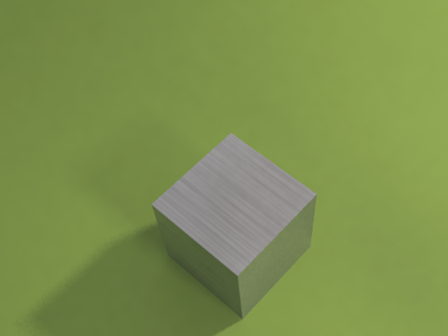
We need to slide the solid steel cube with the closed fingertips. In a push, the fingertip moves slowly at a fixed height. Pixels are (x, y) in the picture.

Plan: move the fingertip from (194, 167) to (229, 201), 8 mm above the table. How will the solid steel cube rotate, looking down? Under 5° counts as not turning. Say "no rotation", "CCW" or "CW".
CW
